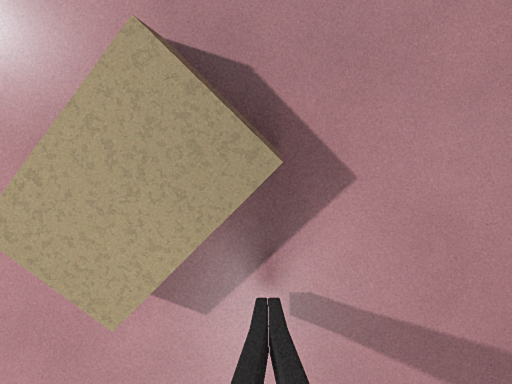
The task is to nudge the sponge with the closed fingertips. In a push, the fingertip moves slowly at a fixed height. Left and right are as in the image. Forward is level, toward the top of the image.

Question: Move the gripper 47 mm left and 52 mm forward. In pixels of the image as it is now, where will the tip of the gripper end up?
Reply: (148, 196)

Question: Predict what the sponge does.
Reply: It slides along with almost no turn.

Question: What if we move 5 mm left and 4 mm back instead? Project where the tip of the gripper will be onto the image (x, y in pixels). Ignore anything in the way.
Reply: (255, 317)
